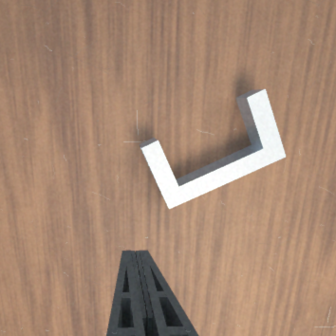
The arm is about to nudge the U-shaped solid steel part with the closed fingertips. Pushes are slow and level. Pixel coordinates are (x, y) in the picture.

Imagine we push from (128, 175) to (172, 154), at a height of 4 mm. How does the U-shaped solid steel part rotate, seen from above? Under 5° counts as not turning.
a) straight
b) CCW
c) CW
c
